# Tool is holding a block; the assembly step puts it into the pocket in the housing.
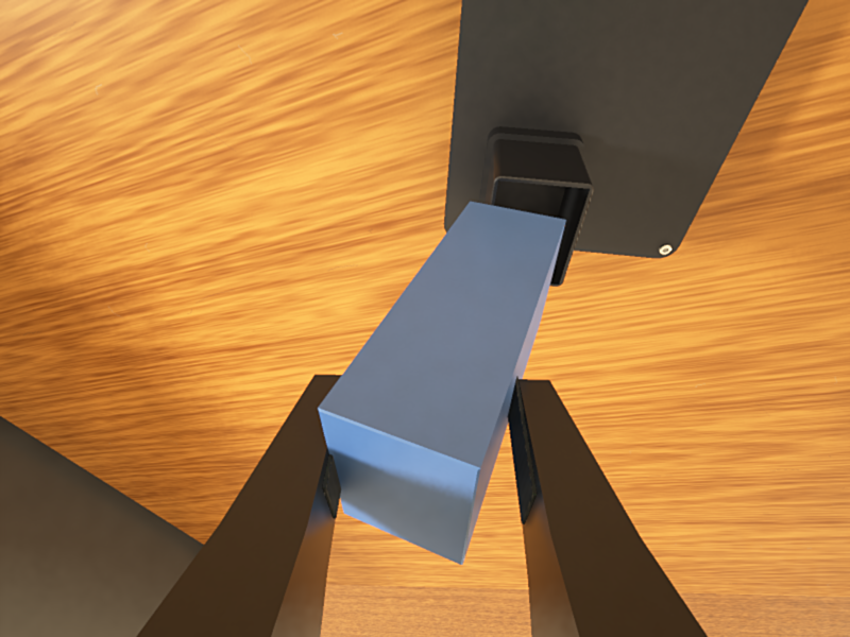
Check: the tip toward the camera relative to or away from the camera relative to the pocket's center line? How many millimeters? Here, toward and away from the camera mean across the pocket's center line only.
toward, 3 mm

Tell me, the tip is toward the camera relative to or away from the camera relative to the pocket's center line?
toward

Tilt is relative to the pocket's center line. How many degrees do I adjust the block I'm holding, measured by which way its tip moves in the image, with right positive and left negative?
-15°

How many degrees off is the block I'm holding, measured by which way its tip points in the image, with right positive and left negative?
15°

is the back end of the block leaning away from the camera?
no

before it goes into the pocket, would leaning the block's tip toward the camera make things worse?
no

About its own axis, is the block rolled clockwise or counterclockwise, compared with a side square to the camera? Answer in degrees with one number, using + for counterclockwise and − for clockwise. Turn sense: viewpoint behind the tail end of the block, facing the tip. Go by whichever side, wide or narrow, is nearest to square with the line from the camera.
13

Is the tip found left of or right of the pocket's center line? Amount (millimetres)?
left, 8 mm

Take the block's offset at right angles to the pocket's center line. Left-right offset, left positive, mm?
8 mm

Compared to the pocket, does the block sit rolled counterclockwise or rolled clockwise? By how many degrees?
counterclockwise, 2°

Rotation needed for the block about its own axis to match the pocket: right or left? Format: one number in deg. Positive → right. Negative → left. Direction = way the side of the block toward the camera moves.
2

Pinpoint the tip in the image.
(507, 264)

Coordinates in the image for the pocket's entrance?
(531, 237)

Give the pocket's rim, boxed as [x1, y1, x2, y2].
[482, 180, 590, 284]

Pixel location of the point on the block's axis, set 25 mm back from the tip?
(483, 314)

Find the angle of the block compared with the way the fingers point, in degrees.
21°

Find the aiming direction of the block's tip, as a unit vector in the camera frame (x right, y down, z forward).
[0.38, -0.61, 0.70]

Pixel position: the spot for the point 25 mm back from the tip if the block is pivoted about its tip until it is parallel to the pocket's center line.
(510, 321)
